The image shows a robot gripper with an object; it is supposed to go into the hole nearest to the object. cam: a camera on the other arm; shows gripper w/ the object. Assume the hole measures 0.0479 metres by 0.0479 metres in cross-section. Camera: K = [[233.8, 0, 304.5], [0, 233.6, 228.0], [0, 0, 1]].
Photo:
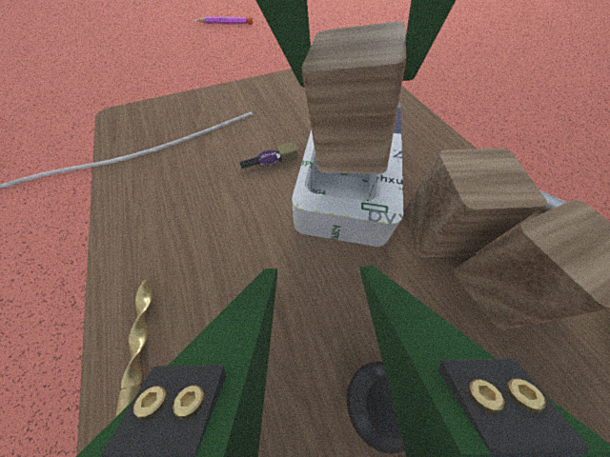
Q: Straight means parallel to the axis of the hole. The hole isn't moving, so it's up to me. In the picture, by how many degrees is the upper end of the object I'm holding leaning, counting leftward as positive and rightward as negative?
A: 10°
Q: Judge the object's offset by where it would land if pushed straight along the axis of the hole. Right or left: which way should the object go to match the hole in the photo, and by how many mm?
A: Left, 3.4 mm
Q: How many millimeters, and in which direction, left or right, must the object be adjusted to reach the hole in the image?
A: 3.4 mm, left
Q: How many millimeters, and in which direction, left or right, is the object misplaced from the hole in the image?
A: 3.4 mm, right
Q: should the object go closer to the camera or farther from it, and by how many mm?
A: closer to the camera, 3.1 mm
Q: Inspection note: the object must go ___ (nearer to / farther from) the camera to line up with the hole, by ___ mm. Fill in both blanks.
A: Nearer to, 3.1 mm
